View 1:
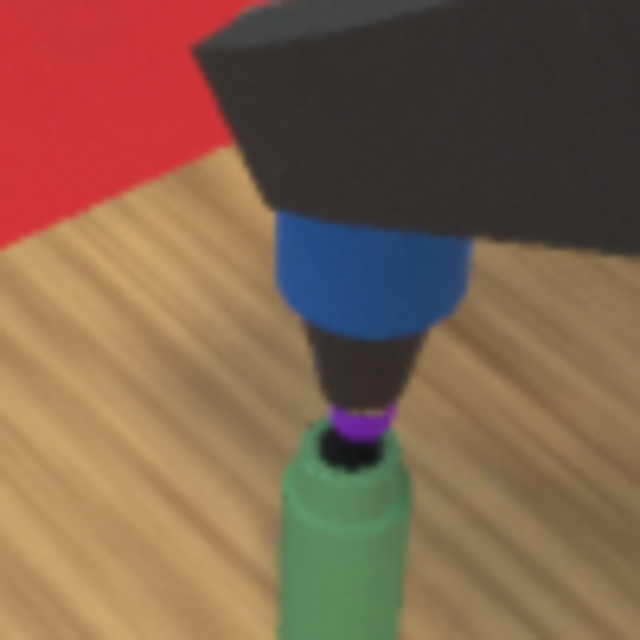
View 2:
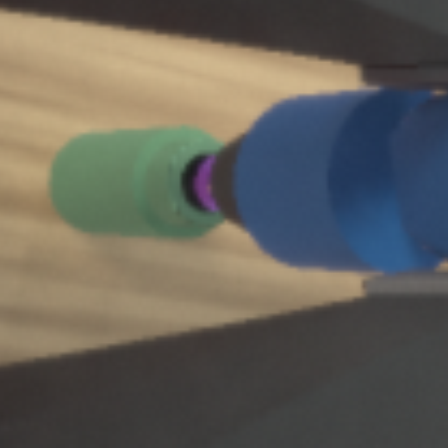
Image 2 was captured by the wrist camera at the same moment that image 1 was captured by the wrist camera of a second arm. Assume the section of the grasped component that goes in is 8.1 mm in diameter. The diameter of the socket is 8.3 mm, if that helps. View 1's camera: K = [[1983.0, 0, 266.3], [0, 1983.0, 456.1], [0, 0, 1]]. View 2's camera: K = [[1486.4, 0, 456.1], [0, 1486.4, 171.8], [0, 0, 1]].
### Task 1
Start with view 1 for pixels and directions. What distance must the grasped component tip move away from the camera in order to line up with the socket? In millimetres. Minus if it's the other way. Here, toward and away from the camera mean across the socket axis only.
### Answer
0.7
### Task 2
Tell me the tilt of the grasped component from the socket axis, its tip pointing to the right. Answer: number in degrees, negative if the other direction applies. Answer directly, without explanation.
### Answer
1
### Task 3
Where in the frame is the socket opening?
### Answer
[350, 446]
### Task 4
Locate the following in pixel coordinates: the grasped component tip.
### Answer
[362, 417]
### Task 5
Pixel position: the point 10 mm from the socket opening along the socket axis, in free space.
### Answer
[354, 390]
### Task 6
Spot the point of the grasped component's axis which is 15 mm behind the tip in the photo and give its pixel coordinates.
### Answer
[368, 328]
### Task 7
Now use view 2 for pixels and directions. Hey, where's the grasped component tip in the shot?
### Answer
[220, 183]
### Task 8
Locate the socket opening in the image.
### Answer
[208, 182]
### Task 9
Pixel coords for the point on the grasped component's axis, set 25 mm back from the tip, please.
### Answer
[315, 181]
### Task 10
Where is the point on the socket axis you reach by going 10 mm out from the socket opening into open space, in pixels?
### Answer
[242, 182]
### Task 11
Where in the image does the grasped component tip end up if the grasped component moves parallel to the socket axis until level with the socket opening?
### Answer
[199, 183]
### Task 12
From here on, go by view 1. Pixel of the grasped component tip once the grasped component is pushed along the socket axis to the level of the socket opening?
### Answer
[359, 451]
